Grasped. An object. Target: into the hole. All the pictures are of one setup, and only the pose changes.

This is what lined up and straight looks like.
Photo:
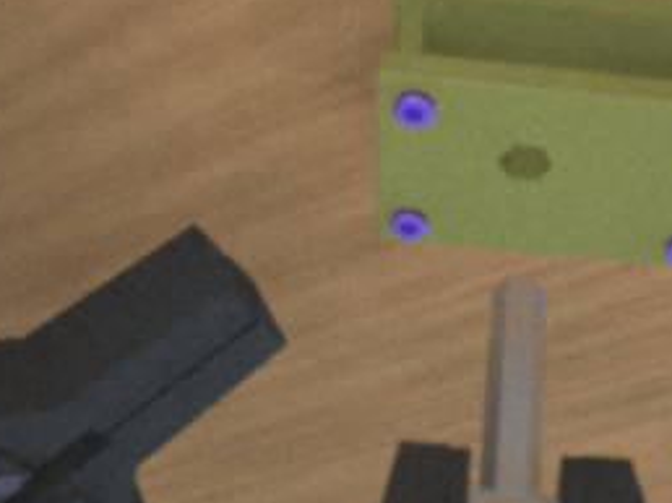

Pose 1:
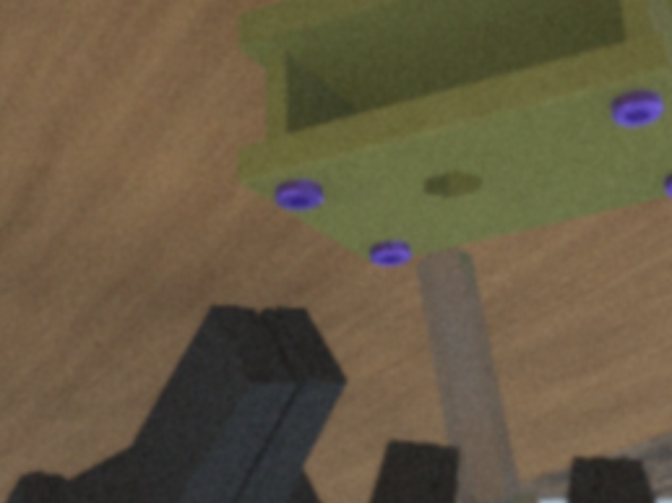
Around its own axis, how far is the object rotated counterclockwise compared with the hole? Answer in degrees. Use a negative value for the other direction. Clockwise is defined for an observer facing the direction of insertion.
-23
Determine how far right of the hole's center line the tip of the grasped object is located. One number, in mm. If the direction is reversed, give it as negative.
-2.0
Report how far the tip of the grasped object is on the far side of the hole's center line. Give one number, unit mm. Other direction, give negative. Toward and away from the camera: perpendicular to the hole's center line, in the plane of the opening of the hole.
2.8
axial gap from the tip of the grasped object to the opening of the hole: 9.3 mm

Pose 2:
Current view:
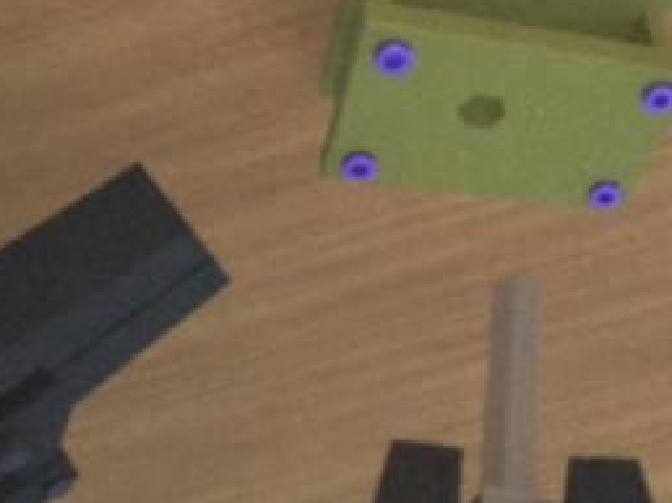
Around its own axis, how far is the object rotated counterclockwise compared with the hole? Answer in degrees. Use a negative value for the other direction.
-5
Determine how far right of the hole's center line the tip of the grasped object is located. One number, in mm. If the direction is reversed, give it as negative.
1.5
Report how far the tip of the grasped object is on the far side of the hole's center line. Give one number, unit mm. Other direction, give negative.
-6.0
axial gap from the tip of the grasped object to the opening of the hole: 40.6 mm

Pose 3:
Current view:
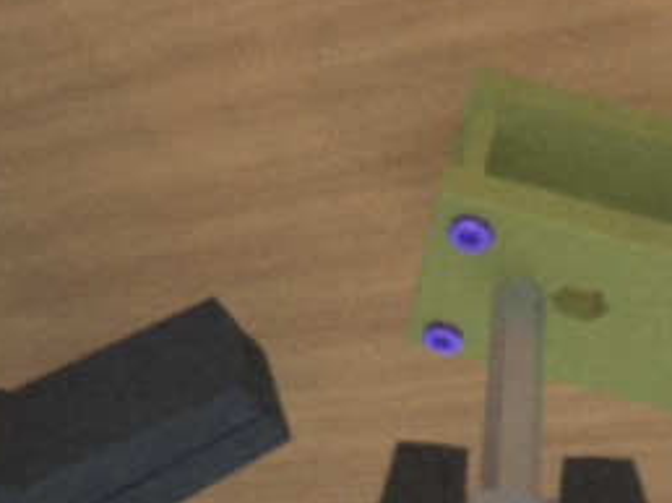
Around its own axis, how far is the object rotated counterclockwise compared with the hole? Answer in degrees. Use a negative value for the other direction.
2
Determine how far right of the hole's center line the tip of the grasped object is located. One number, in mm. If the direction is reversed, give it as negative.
-8.5
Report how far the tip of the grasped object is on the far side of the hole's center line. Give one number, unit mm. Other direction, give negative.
-1.0
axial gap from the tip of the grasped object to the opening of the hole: 0.9 mm

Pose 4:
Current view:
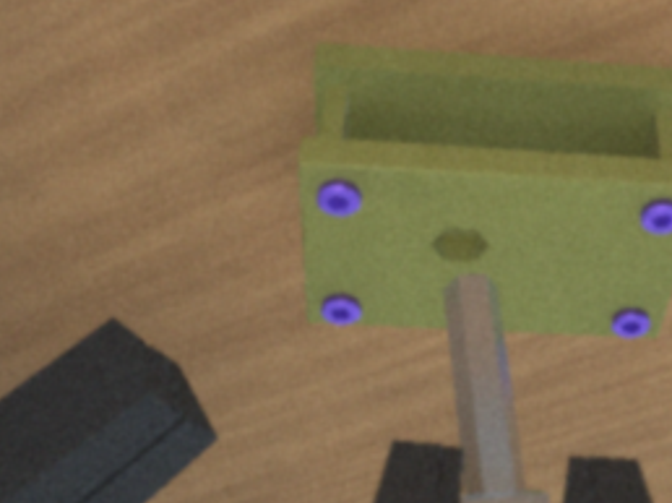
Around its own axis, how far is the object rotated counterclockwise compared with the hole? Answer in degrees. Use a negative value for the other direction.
0
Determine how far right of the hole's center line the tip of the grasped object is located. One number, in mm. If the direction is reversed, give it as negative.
1.5
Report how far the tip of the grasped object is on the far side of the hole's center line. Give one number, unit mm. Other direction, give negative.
-3.5
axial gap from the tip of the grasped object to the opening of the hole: 10.4 mm
